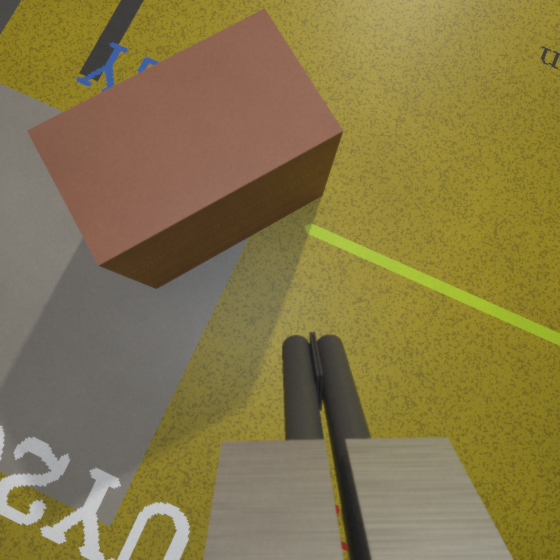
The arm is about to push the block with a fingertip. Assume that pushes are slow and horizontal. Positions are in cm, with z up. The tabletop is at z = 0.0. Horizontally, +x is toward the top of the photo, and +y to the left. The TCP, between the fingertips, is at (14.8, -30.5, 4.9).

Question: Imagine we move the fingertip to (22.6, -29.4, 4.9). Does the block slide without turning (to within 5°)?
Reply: No.

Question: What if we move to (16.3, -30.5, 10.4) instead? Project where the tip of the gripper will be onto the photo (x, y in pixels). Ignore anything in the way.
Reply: (342, 255)

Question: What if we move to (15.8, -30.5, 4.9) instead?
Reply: (311, 310)
